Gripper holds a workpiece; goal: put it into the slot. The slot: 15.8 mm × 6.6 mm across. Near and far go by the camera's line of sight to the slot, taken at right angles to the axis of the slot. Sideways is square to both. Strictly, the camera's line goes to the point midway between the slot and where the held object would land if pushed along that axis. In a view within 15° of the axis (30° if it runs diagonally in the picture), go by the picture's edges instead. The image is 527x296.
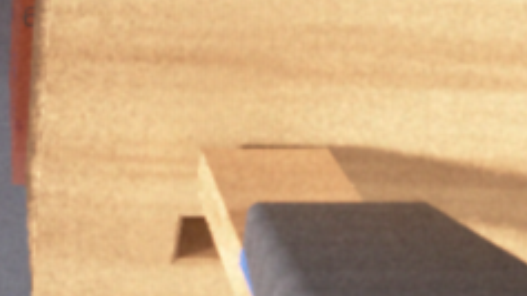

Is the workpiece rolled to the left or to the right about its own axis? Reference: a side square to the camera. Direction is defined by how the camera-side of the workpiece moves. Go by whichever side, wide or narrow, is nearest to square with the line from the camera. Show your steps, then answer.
Across its leading end, its midline runs from (203, 165) to (315, 166)
Square to the camera, that would run from (207, 189) to (312, 142)
So it's rolled about 29° to the right
=> right

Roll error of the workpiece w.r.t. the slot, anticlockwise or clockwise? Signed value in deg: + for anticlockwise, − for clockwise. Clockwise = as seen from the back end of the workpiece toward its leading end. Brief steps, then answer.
Across its leading end, its midline runs from (203, 165) to (315, 166)
Matched to the slot, that would run from (203, 164) to (315, 167)
So it's rolled about 2° anticlockwise
=> 2

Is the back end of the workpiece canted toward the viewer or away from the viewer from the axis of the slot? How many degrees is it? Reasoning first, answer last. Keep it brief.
Leading end at (259, 166)
10 mm back along its center line: (284, 215)
If it were straight, that would be at (284, 215)
The difference has a component of 0.0 px away from the viewer
At about 7.47 px/mm, that's 0.0 / 7.47 = 0.0 mm
Its back end leans asin(0.0 / 10) = 0° that way
=> 0°

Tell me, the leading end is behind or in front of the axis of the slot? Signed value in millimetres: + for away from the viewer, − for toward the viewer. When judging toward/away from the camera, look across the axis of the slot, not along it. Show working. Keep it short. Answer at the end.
Leading end at (259, 166), slot at (241, 242)
Gap along the axis ≈ 2.3 mm
Pushed straight in, it lands at (254, 156)
Its miss has a component of 75.3 px toward the viewer
Scale that way ≈ 6.62 px/mm
Offset = 75.3 / 6.62 = 11.4 mm
=> -11.4

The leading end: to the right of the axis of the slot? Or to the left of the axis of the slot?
right

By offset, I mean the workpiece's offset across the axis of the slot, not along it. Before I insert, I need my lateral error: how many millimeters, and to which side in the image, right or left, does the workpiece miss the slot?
5.8 mm, right

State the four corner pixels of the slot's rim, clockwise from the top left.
(183, 218), (307, 222), (298, 264), (177, 261)

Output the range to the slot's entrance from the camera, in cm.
11.9 cm

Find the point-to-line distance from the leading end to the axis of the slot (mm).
12.8 mm
